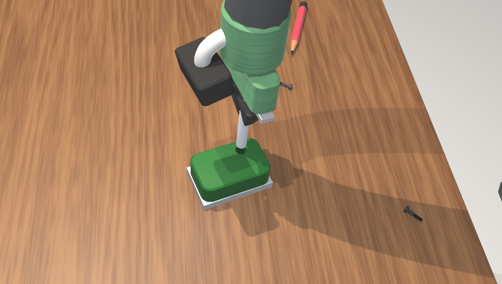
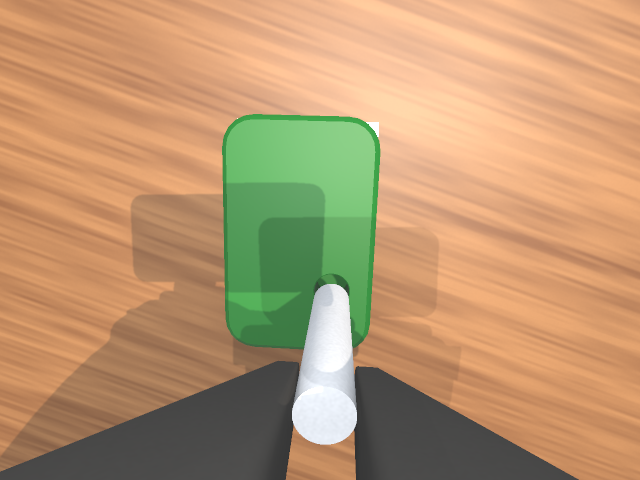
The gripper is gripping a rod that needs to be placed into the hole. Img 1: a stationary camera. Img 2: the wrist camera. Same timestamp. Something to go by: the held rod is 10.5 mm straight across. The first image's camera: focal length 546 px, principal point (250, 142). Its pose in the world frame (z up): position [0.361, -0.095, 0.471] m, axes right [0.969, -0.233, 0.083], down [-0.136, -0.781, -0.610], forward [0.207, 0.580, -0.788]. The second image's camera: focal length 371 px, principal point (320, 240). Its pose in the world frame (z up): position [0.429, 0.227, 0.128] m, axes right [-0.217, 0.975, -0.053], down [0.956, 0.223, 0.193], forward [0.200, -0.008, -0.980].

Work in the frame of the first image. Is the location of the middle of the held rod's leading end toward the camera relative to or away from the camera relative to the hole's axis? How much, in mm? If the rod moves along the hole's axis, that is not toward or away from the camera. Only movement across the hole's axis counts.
toward, 0.1 mm
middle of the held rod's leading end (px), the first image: (241, 144)
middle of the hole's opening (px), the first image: (241, 149)
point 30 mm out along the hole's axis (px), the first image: (243, 132)
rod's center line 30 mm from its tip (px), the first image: (243, 126)
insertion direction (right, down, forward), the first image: [-0.08, 0.61, 0.79]
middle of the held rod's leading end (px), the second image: (331, 300)
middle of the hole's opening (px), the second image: (331, 291)
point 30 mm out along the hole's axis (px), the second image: (328, 331)
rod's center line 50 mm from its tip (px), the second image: (324, 406)
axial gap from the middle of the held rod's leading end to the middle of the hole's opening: 9.3 mm
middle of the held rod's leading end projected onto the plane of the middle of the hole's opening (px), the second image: (331, 290)
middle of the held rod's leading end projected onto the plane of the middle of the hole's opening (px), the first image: (240, 149)
